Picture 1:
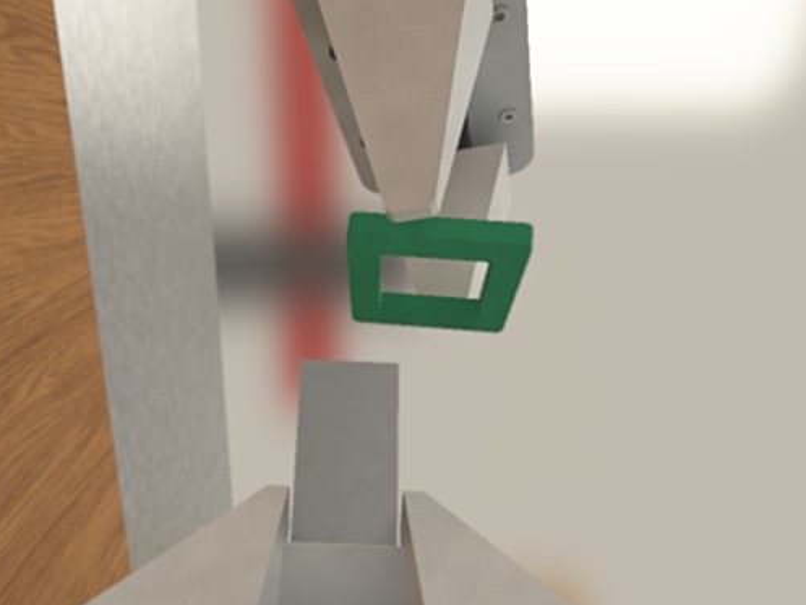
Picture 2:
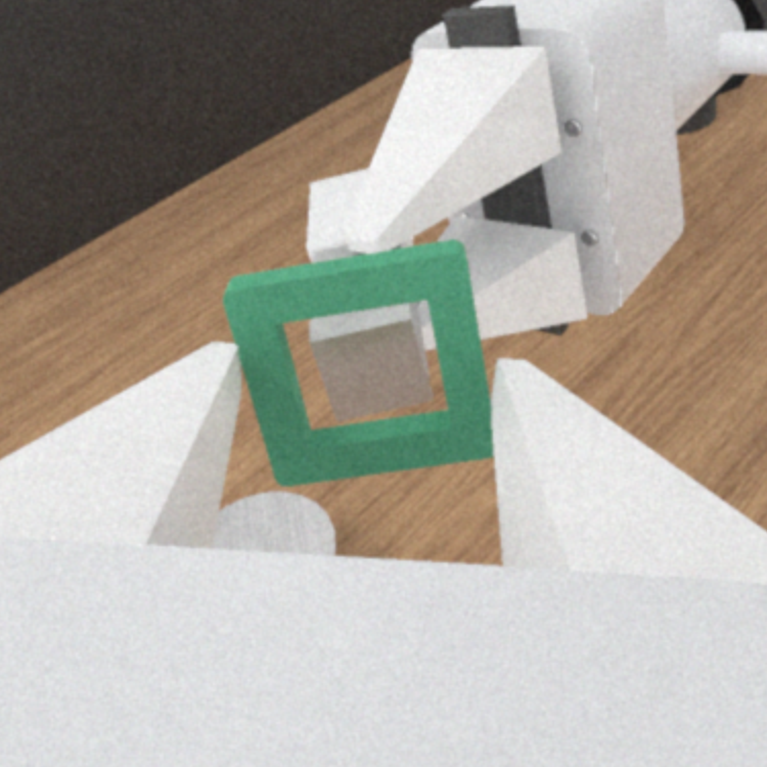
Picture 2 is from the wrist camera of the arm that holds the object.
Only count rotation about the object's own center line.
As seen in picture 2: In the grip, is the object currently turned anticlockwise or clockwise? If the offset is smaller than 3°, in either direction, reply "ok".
anticlockwise

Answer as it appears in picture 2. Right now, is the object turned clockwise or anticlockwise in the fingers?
anticlockwise

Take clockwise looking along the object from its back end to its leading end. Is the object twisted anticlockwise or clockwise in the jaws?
anticlockwise
